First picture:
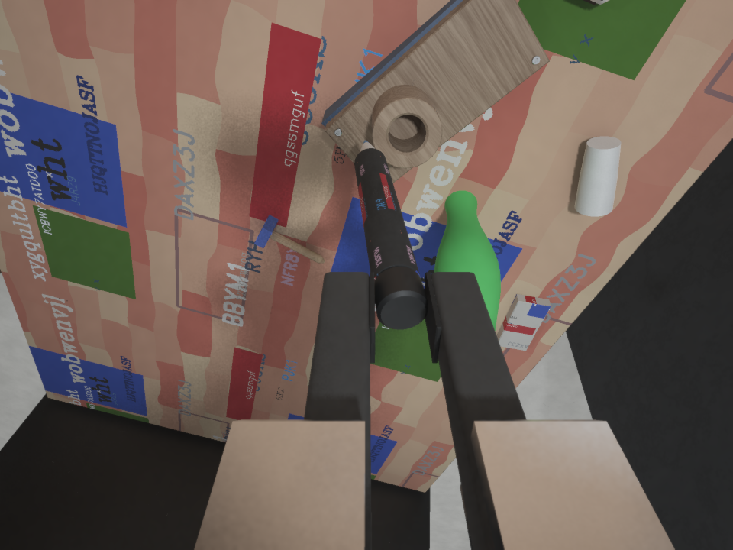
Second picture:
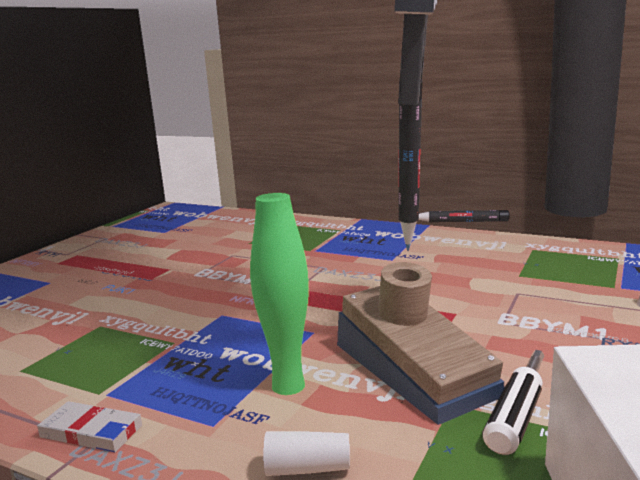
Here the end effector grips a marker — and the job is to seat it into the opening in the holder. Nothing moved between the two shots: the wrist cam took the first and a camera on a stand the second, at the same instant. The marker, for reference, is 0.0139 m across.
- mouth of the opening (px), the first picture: (407, 134)
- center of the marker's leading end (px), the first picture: (365, 141)
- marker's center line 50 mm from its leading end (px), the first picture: (376, 189)
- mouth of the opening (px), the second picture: (406, 273)
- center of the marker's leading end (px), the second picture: (407, 250)
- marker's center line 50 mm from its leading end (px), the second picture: (409, 186)
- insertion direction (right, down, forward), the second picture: [-0.02, 0.90, 0.44]
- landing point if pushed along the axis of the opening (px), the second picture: (407, 259)
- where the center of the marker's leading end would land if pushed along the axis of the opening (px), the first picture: (365, 136)
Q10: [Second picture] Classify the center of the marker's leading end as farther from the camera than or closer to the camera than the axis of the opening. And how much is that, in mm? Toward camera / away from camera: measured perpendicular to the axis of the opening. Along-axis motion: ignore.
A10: farther, 21 mm
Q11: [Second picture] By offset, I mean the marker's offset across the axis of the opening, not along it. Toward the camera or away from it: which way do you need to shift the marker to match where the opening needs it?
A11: Toward
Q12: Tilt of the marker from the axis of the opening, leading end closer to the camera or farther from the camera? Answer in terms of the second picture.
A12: farther
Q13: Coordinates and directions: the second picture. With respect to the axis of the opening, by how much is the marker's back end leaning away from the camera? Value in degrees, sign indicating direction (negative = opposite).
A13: -5
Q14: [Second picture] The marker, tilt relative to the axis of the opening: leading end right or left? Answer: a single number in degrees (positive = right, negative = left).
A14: 4
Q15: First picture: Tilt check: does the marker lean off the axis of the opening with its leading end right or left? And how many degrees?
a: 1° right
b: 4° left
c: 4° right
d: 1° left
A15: b
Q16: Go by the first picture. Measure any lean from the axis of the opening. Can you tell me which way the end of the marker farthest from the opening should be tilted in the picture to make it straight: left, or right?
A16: Left
